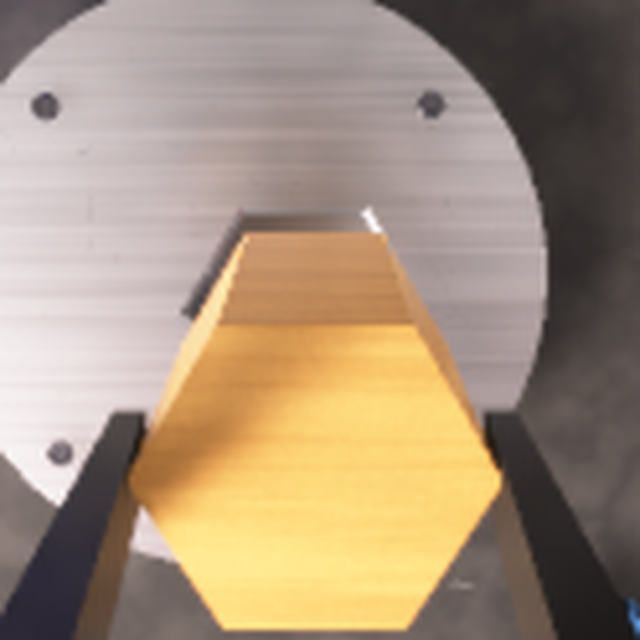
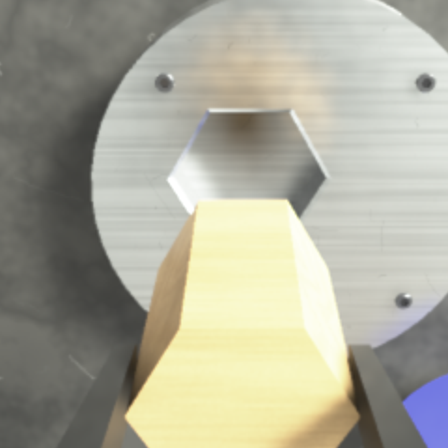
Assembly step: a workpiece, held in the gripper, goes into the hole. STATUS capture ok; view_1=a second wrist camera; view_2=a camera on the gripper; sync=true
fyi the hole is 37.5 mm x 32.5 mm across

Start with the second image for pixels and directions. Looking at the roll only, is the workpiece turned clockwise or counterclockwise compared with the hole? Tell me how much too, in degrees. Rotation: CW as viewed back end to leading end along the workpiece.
0°
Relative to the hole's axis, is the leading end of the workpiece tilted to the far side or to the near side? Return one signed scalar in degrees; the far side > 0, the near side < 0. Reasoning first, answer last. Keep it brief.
If it were straight, the workpiece would be seen about 26° from end-on
It's seen about 26° from end-on
Its back end leans 26 - 26 = 0°
So: 0
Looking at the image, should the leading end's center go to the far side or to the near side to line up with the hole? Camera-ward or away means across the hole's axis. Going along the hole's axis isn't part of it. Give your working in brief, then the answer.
The second image: leading end at (242, 268), hole at (249, 178)
The first image: leading end at (314, 346), hole at (303, 315)
Let g be the gap along the axis, d the offset away from the second image's camera, and s the offset to the right in the second image
s ≈ -1.8 mm
In the second image it looks 17.9 mm out along the axis: 0.33 g + 0.94 d + 0.01 s = 17.9
In the first image it looks 3.8 mm out along the axis: 0.23 g - 0.97 d + 0.05 s = 3.8
Solving: g = 39.2 mm, d = 5.3 mm
So: near side
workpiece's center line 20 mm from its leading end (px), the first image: (314, 391)
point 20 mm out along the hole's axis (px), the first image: (302, 347)
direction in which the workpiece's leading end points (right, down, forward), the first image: [0.00, -0.20, 0.98]
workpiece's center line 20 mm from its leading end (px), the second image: (242, 318)
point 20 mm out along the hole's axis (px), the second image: (250, 209)
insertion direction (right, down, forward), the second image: [0.00, -0.43, 0.90]
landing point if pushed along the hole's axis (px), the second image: (242, 199)
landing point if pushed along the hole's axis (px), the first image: (314, 283)
